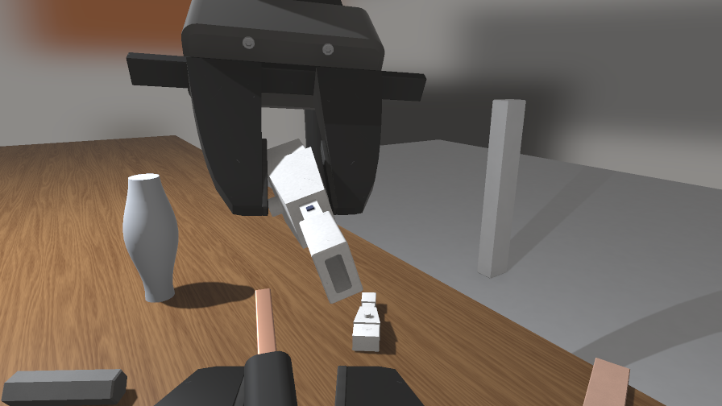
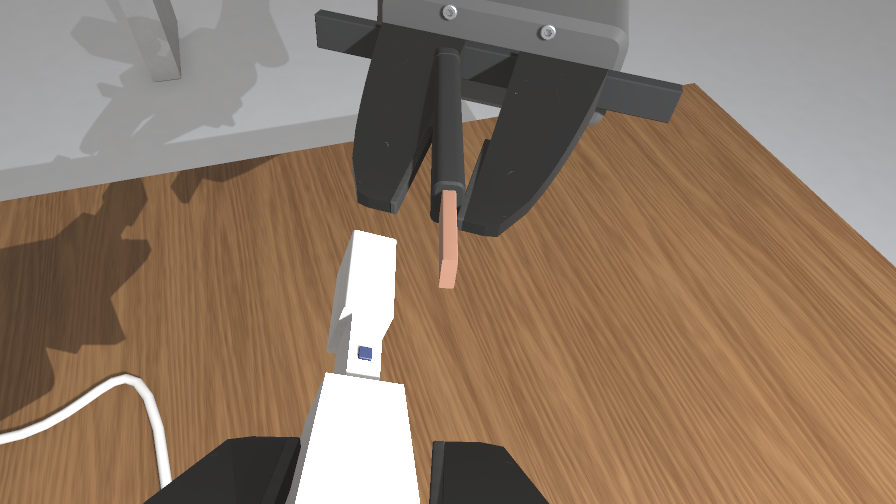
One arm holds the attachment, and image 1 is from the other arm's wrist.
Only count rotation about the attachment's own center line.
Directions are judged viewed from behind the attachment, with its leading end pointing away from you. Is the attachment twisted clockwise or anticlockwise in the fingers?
clockwise
